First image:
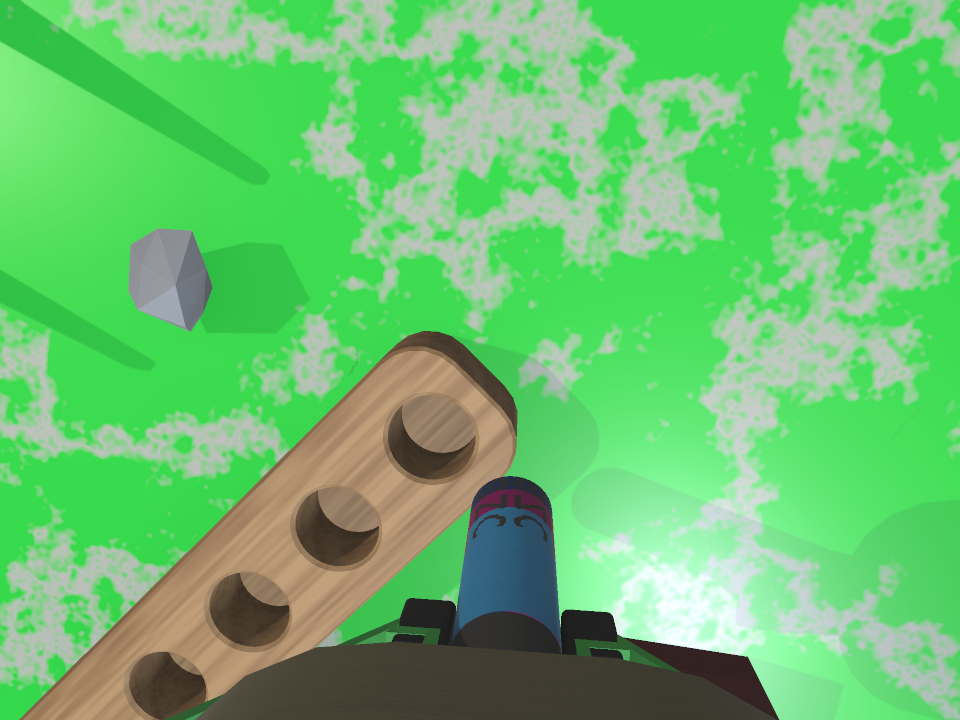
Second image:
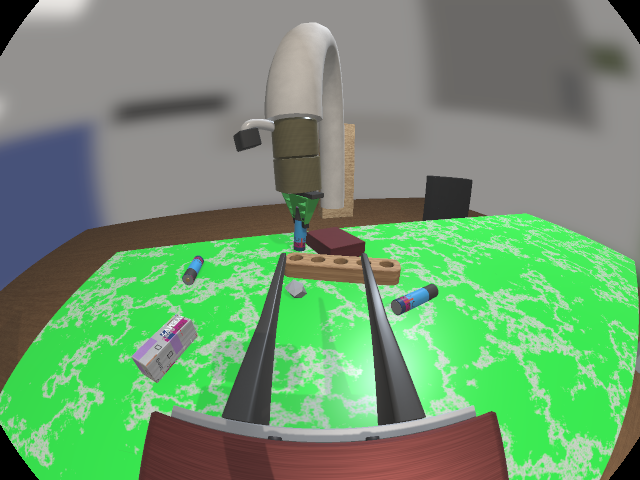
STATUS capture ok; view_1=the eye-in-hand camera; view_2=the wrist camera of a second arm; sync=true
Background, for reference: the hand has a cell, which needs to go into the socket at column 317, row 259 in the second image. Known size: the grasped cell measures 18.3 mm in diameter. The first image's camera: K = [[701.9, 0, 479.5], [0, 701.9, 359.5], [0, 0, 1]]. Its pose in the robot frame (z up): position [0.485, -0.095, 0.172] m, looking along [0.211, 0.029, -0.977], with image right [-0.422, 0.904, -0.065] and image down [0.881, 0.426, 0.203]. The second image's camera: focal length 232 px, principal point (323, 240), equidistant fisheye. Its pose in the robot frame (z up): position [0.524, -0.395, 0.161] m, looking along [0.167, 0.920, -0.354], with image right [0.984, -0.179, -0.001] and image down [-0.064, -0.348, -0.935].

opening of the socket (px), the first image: (336, 528)
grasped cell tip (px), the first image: (511, 511)
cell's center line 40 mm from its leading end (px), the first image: (507, 632)
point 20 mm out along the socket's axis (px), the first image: (310, 571)
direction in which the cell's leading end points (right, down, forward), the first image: [0.06, -0.31, 0.95]
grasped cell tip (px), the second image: (299, 249)
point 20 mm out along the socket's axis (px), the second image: (317, 245)
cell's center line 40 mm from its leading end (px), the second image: (300, 223)
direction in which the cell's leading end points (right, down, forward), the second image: [-0.09, 0.95, 0.29]
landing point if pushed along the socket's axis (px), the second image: (299, 250)
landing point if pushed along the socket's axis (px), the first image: (511, 507)
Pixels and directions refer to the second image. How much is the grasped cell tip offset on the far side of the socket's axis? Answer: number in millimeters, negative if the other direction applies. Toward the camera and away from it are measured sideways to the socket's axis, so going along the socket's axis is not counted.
31.8
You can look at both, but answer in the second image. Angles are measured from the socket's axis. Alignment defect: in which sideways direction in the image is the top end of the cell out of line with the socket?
Right
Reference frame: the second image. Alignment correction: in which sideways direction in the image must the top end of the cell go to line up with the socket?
Left
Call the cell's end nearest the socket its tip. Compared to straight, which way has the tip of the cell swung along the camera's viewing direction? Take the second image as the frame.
Toward the camera
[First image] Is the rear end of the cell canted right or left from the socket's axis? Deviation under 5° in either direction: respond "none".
none
